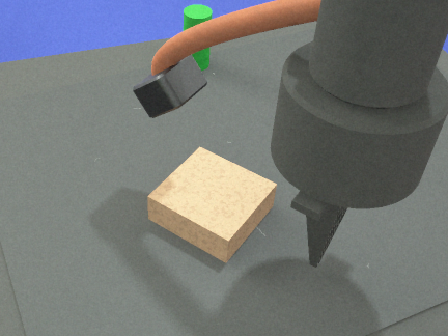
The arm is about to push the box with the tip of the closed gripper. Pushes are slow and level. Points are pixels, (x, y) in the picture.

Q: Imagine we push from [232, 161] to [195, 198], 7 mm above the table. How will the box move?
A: It slides, and turns counterclockwise by about 25° (seen from above).
